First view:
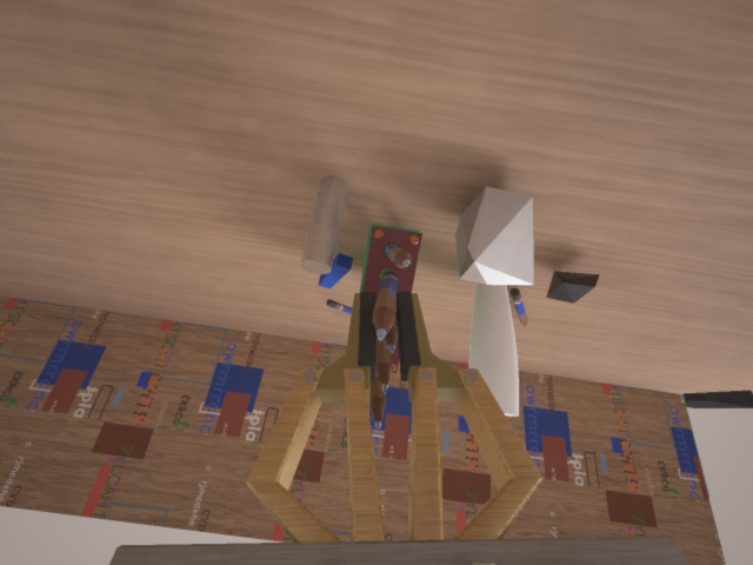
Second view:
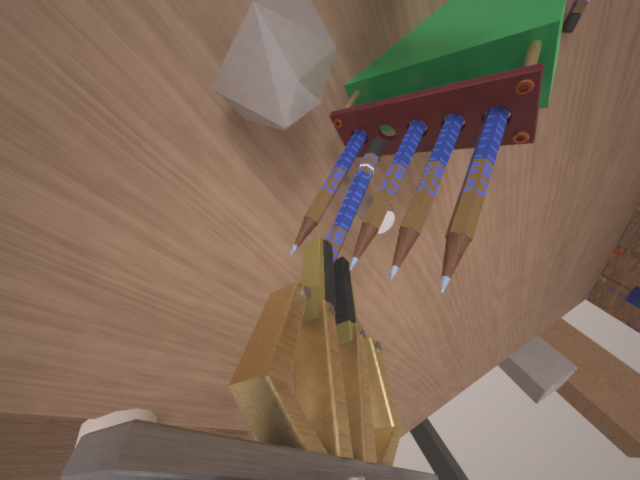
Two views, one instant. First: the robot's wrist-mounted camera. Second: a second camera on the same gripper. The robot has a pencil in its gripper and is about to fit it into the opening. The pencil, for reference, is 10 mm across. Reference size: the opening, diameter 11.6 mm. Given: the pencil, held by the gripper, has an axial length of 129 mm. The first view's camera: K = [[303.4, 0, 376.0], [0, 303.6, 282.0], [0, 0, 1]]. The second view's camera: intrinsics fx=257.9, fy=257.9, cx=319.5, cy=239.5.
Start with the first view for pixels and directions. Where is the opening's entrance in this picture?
[388, 276]

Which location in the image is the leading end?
[390, 277]

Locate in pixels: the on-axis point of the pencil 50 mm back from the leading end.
[388, 290]

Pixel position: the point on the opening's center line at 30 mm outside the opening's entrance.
[390, 283]

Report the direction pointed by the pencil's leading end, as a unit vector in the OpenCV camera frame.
[0.07, -0.16, 0.99]

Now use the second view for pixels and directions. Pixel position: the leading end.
[378, 142]

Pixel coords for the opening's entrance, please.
[386, 133]

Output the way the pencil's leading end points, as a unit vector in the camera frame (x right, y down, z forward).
[0.40, -0.86, 0.31]

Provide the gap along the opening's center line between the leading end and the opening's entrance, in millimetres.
9.8 mm

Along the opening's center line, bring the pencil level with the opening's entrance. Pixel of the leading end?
[384, 132]

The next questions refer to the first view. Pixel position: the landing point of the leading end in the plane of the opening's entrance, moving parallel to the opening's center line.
[389, 276]

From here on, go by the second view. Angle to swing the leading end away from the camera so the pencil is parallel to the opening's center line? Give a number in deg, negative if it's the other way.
3

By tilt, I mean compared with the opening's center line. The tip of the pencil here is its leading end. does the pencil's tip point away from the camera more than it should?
no

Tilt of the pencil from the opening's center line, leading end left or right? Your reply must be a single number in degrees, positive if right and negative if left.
-4

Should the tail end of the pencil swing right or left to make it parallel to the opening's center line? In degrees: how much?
left, 4°
